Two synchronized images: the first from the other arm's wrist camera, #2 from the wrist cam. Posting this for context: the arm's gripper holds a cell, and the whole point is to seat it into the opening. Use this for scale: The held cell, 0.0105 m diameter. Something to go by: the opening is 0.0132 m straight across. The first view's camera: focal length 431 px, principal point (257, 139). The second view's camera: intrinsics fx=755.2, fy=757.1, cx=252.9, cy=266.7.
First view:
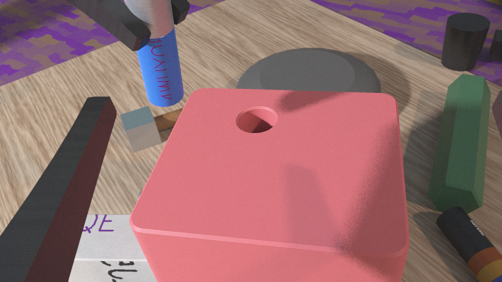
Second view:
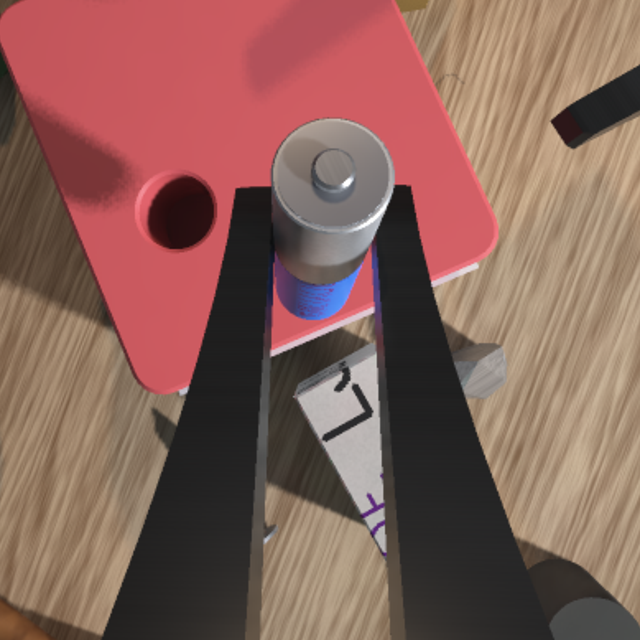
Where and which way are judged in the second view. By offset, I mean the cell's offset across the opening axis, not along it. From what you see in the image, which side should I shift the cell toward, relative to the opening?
The left
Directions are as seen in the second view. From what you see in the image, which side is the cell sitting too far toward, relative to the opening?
The right
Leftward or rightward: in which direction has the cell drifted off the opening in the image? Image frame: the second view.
Rightward
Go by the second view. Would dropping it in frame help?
No
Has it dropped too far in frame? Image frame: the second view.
Yes
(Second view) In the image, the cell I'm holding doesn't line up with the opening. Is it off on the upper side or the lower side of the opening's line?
lower
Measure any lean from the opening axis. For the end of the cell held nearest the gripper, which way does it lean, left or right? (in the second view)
right
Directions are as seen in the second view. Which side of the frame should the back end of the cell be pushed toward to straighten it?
Left
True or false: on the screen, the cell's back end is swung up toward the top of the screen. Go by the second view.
True
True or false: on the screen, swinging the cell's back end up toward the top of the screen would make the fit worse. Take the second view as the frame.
True
